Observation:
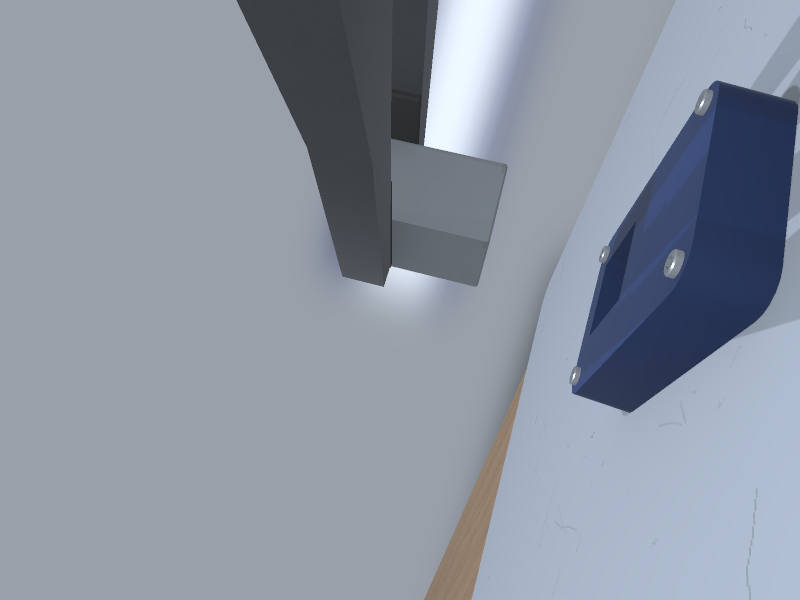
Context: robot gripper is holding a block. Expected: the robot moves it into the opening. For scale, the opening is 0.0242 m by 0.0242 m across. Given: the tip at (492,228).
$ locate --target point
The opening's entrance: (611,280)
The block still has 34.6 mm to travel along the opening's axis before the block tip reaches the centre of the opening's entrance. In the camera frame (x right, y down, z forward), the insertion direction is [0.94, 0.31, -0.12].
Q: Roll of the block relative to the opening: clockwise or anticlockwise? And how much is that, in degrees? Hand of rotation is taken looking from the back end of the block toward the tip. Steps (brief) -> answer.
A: Across its tip, its midline runs from (483,264) to (500,193)
Matched to the opening, that would run from (483,264) to (500,193)
So it's rolled about 0°
So: 0 deg

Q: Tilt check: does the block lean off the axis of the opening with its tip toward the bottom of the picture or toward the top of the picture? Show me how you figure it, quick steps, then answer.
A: Tip at (492,228)
20 mm back along its center line: (417,210)
If it were straight, that would be at (419,205)
The difference has a component of 5.4 px toward the bottom of the picture
At about 3.86 px/mm, that's 5.4 / 3.86 = 1.4 mm
Its back end leans asin(1.4 / 20) = 4° that way, so its tip points toward the top of the picture
So: Up

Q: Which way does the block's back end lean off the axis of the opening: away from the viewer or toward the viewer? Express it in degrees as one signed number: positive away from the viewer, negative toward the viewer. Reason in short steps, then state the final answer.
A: If it were straight, the block would be seen about 91° from end-on
It's seen about 89° from end-on
Its back end leans 91 - 89 = 2° toward the viewer, so its tip points away from the viewer
So: -2

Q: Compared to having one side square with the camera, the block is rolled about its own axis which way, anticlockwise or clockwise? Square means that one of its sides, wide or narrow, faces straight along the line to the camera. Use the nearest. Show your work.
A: Across its tip, its midline runs from (483,264) to (500,193)
Square to the camera, that would run from (481,270) to (503,185)
So it's rolled about 33° anticlockwise
So: Anticlockwise

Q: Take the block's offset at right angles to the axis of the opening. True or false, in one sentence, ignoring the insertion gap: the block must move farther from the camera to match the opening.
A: True, it must move farther from the camera.
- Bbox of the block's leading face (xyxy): [477, 167, 507, 284]
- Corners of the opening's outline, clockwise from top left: (636,220), (618,299), (589,336), (606,264)
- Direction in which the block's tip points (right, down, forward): [0.97, 0.24, -0.10]
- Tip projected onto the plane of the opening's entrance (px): (624,268)
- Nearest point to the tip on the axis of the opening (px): (488,242)
